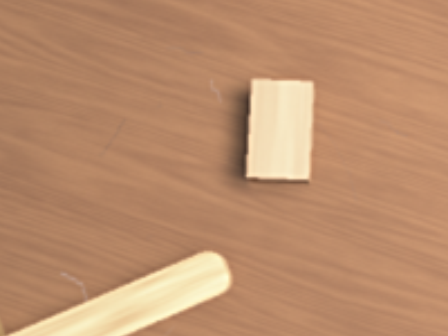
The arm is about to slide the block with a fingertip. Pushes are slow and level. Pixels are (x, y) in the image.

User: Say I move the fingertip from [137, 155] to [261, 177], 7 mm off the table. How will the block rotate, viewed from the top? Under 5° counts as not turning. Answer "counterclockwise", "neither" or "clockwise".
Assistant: counterclockwise
